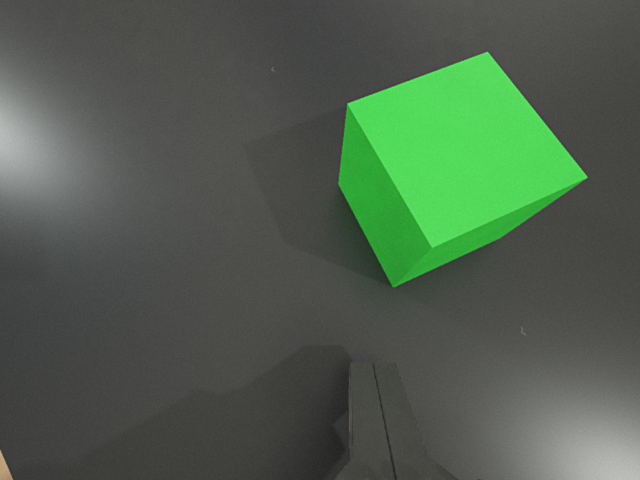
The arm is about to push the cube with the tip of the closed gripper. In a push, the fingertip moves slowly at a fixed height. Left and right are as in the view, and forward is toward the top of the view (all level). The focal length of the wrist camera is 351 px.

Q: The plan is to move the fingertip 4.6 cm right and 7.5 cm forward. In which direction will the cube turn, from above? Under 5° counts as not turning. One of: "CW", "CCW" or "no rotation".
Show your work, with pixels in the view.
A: The push goes from [371, 381] to [463, 204].
In the view, it goes mostly up.
The center of mass is at [435, 181]. Projected to the push's height, it's at [425, 196].
The push's line passes right of the center of mass.
Pushing up, right of the center of mass, turns it counterclockwise.
Answer: CCW

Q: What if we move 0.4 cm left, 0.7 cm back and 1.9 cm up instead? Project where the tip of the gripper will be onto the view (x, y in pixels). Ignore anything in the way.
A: [368, 407]

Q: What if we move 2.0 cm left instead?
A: [318, 381]

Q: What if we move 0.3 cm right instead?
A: [380, 381]

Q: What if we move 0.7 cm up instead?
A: [374, 382]

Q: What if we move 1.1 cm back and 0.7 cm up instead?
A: [375, 415]

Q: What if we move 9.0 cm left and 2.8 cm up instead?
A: [88, 386]

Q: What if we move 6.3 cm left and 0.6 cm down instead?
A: [210, 380]
